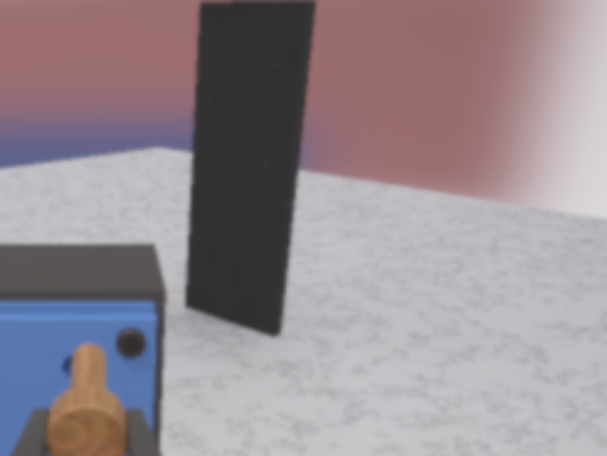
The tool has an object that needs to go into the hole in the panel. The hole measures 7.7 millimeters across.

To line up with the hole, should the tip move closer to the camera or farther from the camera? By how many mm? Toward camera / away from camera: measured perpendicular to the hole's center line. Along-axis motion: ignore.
Farther, 7.2 mm

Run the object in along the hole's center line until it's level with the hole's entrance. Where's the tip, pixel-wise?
(89, 338)

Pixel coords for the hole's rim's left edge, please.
(62, 367)

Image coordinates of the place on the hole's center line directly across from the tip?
(78, 390)

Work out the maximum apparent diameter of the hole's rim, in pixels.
34 px

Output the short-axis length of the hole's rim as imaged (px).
31 px

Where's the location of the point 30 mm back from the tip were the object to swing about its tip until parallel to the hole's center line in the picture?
(87, 424)

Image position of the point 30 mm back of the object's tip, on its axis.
(87, 424)

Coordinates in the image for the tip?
(89, 358)

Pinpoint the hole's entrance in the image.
(79, 368)

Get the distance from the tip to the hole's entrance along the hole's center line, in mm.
11.8 mm
